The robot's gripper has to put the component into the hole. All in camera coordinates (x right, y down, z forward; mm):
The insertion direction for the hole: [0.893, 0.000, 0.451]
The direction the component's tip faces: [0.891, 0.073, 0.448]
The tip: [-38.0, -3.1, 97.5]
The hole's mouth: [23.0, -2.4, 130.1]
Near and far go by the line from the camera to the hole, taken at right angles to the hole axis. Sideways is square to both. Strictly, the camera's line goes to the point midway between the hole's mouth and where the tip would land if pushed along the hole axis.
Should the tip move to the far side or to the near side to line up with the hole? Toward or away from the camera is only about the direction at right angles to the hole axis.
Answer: Far side
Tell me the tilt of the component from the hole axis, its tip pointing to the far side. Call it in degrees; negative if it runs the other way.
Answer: 0
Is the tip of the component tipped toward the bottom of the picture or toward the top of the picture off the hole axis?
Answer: Down
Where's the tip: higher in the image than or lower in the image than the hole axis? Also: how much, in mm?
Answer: Higher, 1 mm
